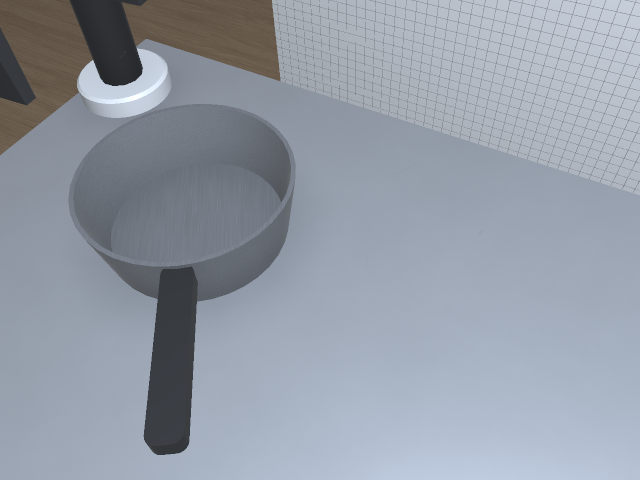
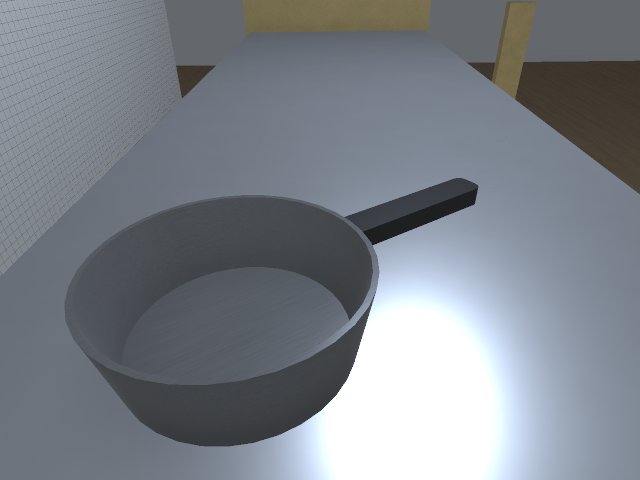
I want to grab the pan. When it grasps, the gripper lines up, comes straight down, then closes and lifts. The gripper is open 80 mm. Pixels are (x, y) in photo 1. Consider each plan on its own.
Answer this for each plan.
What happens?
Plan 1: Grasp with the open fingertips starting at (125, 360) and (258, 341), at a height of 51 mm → It swings in the fingers, since they grip too far from its center of mass.
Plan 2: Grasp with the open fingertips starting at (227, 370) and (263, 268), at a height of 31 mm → A finger hits the pan on the way in.
